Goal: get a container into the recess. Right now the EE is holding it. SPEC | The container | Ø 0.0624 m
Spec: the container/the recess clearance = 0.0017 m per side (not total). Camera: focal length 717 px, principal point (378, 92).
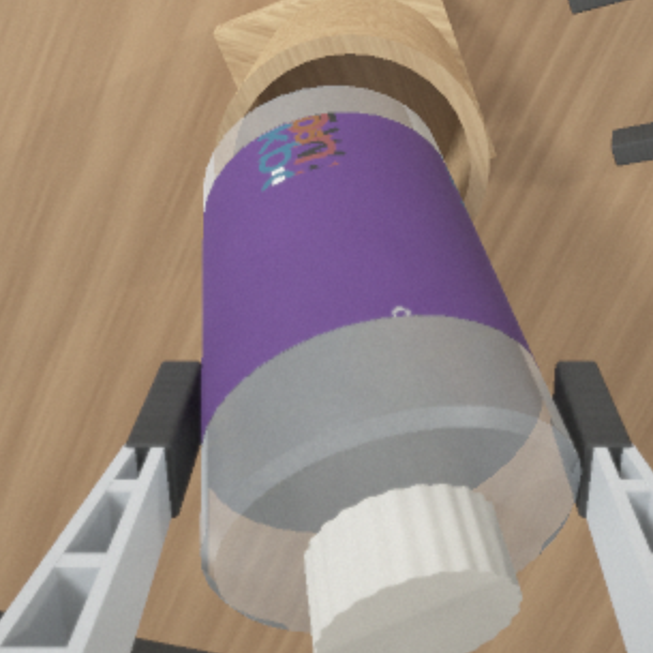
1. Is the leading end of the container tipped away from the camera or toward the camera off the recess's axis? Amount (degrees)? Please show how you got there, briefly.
Leading end at (324, 182)
50 mm back along its center line: (357, 334)
If it were straight, that would be at (306, 287)
The difference has a component of 48.5 px away from the camera
At about 4.29 px/mm, that's 48.5 / 4.29 = 11.3 mm
Its tail end leans asin(11.3 / 50) = 13° that way, so its leading end points toward the camera
Final answer: toward, 13 degrees

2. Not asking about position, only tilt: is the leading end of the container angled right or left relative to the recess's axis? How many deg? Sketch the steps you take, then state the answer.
Leading end at (324, 182)
50 mm back along its center line: (357, 334)
If it were straight, that would be at (306, 287)
The difference has a component of 57.1 px right
At about 4.95 px/mm, that's 57.1 / 4.95 = 11.5 mm
Its tail end leans asin(11.5 / 50) = 13° that way, so its leading end points left
Final answer: left, 13 degrees
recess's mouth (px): (352, 168)
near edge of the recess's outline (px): (367, 55)
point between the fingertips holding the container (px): (378, 393)
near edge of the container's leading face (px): (342, 88)
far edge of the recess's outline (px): (337, 272)
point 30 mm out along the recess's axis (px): (347, 218)
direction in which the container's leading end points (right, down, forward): [-0.20, -0.52, 0.83]
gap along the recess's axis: 9.6 mm
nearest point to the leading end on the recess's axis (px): (350, 183)
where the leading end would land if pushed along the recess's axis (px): (327, 168)
